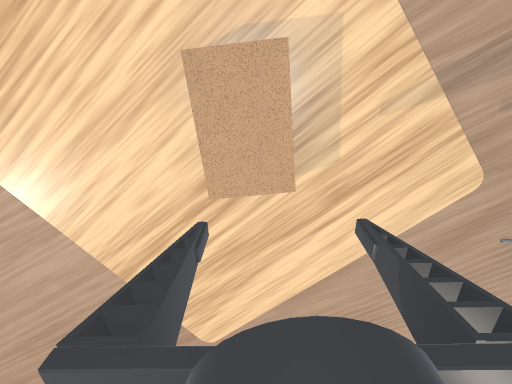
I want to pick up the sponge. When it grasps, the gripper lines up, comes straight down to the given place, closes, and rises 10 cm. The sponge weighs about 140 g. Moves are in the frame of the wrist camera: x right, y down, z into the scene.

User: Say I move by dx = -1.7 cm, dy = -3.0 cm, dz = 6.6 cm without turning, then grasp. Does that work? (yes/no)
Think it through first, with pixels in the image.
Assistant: Open fingertips: [202, 177] and [299, 175]
Their height above the table: 1.4 cm
Way in: clear.
The fingers overlap it by 1.4 cm from their tips.
Width at the pads: 6.3 cm
Once gripped, the pads press on it about 5° from head-on.
Weight: about 140 g
Center of mass: [244, 124], 3.9 cm horizontally from the middle of where it's gripped
The pads can hold that.
Answer: yes
